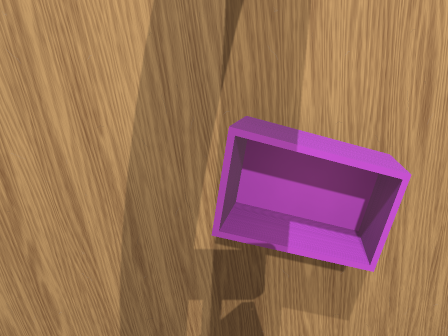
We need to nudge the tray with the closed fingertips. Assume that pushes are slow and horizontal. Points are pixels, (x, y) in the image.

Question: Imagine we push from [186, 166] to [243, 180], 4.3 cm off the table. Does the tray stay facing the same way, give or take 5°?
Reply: Yes
